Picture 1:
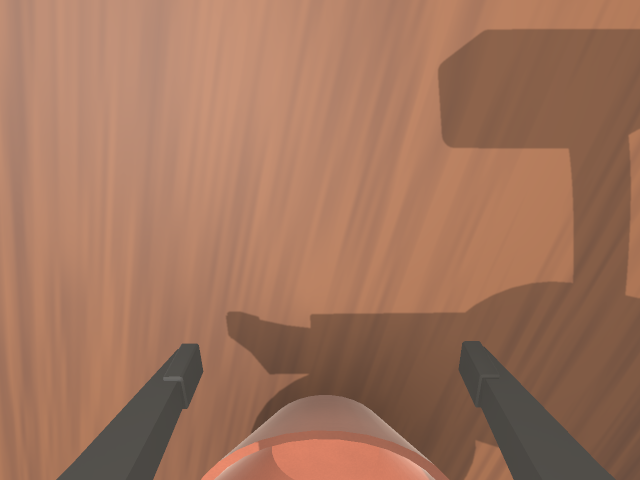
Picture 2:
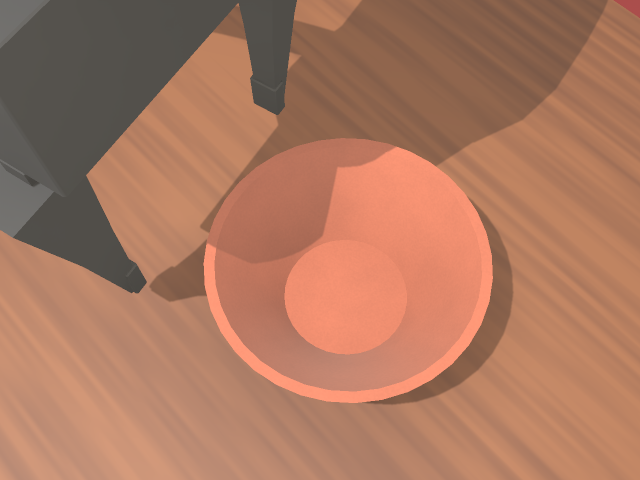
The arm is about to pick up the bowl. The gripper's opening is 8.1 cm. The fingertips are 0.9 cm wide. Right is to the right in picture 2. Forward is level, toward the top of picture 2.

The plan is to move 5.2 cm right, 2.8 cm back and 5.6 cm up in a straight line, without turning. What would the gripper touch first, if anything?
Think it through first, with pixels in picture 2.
Path of the gripper's tip: (203, 187) to (352, 174)
Height above the table: 2.2 cm to 7.9 cm
Nothing is in the way.
Answer: Nothing
